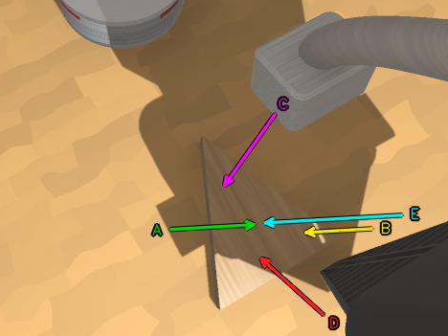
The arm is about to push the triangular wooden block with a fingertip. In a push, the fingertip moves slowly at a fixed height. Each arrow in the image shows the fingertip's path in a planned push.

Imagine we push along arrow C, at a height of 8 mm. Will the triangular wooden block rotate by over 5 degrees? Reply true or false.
true
